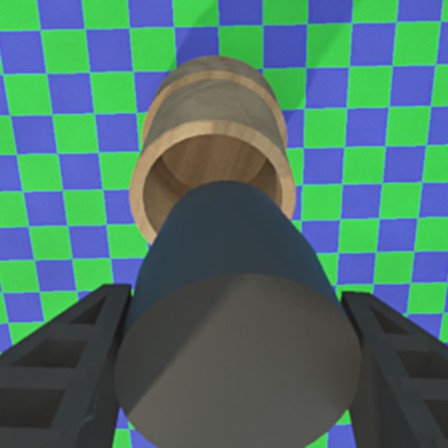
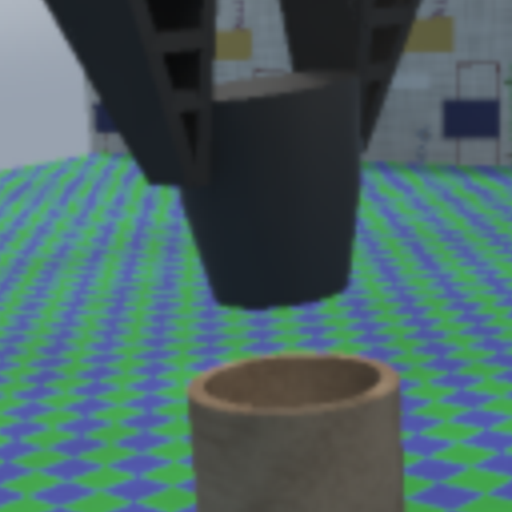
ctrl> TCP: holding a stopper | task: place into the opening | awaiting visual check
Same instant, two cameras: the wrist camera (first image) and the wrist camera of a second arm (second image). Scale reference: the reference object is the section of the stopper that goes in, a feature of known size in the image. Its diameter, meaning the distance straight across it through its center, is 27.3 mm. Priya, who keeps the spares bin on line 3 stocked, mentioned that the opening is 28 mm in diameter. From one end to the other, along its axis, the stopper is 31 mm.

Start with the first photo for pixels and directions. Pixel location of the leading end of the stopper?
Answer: (224, 234)
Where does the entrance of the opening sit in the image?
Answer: (212, 199)
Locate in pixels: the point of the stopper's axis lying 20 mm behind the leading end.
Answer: (232, 314)
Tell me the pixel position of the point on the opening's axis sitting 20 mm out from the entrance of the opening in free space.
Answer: (210, 256)
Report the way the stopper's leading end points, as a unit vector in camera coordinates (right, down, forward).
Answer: [-0.06, -0.34, 0.94]
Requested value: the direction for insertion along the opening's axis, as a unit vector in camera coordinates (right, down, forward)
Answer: [-0.01, -0.33, 0.94]
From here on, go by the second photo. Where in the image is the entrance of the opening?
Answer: (292, 380)
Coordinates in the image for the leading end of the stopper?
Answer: (281, 290)
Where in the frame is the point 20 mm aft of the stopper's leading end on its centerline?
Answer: (267, 160)
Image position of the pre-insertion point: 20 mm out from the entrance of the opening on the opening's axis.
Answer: (284, 254)
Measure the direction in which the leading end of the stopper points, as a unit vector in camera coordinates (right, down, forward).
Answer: [0.13, 0.95, 0.29]
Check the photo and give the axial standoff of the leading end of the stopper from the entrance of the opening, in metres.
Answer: 0.015
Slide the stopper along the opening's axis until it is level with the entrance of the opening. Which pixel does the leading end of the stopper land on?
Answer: (286, 384)
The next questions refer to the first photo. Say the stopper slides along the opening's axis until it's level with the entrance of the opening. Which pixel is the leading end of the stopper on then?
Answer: (224, 195)
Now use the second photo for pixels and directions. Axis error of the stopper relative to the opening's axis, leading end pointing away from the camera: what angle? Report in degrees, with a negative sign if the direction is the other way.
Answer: 2
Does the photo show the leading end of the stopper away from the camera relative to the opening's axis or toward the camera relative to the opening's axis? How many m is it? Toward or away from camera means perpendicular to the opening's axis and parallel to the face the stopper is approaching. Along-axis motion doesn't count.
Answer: 0.002 m toward
